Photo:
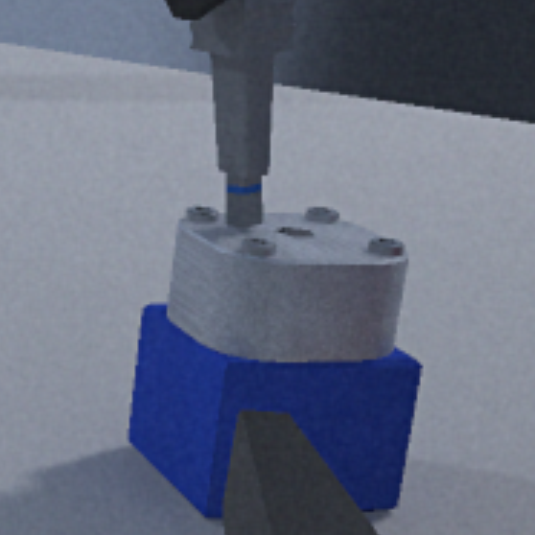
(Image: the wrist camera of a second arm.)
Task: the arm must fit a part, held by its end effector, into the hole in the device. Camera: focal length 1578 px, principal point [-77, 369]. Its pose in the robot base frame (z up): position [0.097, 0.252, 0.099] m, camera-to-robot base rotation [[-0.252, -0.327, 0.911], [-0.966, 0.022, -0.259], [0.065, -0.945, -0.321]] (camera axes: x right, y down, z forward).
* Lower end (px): [244, 223]
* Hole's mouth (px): [295, 232]
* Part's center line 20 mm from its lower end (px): [242, 99]
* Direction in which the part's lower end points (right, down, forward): [0.09, 0.93, 0.36]
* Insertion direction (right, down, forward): [-0.06, 0.94, 0.32]
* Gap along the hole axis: 1 mm
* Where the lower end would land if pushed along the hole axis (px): [243, 229]
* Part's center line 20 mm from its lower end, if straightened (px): [260, 98]
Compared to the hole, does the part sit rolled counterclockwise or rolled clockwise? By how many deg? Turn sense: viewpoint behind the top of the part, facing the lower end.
Can't tell exactly from this view: somewhere between 1.0° counterclockwise and 38.0° counterclockwise. A closer look or another angle would help.
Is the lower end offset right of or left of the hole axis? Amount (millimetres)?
8 mm left
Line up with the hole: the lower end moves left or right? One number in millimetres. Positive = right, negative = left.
+8
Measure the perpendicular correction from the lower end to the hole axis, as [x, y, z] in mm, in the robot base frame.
[-1.9, -8.3, 0.0]
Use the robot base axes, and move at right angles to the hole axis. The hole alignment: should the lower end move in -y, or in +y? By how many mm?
8 mm -y
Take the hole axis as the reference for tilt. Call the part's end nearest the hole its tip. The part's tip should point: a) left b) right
a
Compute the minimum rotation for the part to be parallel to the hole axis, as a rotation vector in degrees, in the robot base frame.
[9, 0, 0]
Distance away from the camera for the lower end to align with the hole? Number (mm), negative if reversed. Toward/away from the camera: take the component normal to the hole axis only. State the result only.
+2
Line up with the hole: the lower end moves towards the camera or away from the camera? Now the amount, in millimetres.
2 mm away
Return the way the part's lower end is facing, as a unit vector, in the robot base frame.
[0.01, -0.16, -0.99]
